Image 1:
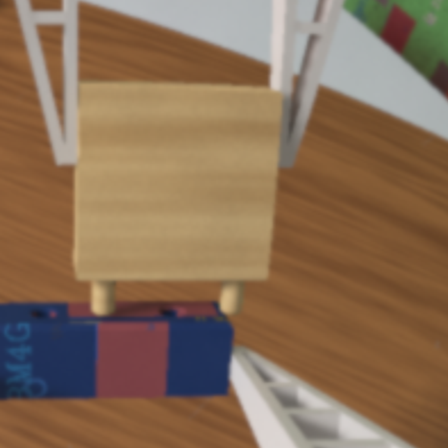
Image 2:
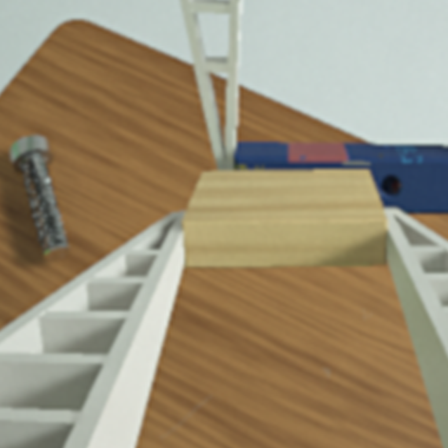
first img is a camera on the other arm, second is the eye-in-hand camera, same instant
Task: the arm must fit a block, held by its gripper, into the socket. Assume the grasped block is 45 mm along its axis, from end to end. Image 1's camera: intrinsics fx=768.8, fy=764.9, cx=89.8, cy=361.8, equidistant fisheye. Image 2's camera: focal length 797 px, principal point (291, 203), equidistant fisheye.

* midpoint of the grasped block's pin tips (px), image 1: (167, 312)
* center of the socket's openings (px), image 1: (108, 311)
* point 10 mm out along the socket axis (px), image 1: (109, 264)
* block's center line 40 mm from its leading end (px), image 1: (177, 112)
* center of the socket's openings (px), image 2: (336, 185)
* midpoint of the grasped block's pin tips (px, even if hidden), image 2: (286, 180)
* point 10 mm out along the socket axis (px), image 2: (339, 197)
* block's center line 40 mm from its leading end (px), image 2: (285, 234)
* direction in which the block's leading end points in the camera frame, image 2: [0.00, -0.28, 0.96]
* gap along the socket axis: 0.3 mm
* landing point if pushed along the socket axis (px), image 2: (286, 179)
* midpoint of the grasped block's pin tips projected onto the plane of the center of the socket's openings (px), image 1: (167, 313)
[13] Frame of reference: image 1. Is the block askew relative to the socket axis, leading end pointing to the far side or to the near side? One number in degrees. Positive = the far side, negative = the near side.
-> 0
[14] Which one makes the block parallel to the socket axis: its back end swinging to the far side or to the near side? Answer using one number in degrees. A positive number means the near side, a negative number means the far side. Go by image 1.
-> 0
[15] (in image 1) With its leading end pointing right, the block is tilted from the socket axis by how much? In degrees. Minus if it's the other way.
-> -1
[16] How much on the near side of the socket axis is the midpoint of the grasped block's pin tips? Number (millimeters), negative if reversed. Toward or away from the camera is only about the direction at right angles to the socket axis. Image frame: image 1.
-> 0.0
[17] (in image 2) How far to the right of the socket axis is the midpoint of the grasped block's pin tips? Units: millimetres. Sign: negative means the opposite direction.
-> -11.5
